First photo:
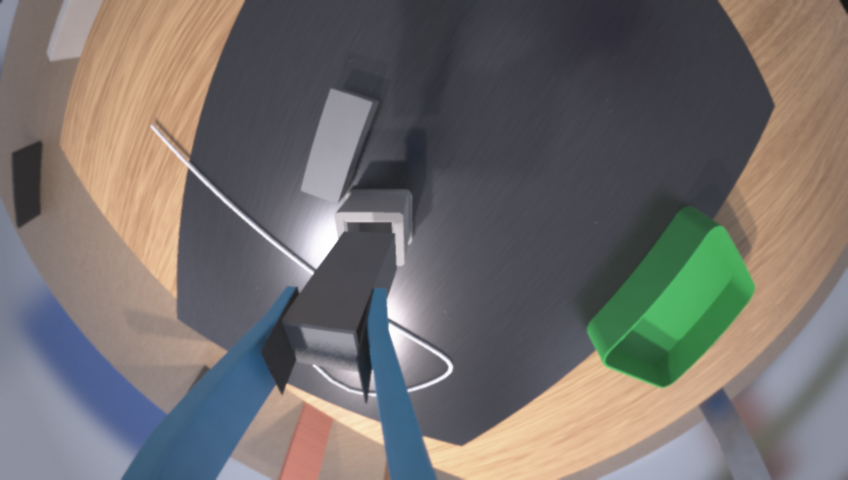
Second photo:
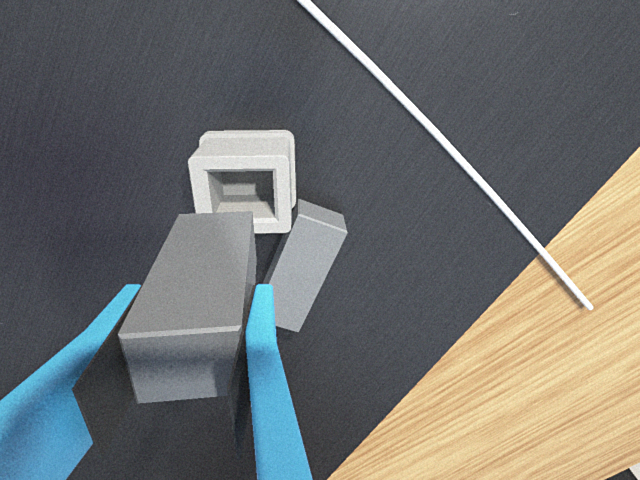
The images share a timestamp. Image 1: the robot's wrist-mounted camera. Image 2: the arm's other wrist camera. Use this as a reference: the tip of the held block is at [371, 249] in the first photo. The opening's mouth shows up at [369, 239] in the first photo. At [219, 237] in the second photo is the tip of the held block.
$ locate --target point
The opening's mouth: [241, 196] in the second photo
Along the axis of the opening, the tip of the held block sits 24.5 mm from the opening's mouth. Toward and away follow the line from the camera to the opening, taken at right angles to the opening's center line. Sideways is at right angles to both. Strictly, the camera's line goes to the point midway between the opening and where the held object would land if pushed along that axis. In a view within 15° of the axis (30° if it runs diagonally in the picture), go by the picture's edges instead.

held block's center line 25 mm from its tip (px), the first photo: [357, 277]
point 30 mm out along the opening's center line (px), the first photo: [358, 265]
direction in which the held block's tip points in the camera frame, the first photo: [0.11, -0.50, 0.86]
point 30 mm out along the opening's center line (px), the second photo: [231, 227]
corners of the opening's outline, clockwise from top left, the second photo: [206, 173], [272, 172], [275, 219], [212, 220]
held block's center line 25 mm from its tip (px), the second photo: [211, 270]
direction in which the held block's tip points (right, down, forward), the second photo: [-0.11, -0.44, 0.89]
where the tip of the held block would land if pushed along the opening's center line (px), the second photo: [229, 211]
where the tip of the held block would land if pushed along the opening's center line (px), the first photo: [379, 229]

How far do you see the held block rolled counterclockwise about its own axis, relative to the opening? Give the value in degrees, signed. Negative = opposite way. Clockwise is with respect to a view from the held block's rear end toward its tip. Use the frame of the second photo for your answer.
0

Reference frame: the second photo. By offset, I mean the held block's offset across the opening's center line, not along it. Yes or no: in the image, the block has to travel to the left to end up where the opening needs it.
No

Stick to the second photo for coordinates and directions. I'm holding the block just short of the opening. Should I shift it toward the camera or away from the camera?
I should shift it toward the camera.

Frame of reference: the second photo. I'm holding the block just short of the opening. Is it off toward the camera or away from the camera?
It's off away from the camera.

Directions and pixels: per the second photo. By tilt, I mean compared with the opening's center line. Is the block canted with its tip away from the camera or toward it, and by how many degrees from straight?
Tip away from the camera, 2°

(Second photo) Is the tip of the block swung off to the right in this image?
No.

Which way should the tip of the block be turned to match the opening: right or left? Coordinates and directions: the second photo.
Right
